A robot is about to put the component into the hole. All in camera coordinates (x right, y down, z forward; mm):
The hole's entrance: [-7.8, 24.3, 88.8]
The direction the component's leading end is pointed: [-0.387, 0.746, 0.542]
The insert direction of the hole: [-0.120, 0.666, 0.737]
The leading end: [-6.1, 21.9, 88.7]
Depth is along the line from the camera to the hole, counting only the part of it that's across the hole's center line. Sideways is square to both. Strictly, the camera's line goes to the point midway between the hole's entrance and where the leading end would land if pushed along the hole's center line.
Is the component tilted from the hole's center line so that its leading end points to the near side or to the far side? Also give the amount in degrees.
12 degrees to the near side
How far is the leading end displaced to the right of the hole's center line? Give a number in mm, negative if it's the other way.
1.4
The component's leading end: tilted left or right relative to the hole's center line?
Left
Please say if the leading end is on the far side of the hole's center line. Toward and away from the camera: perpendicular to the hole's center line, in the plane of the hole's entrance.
Yes
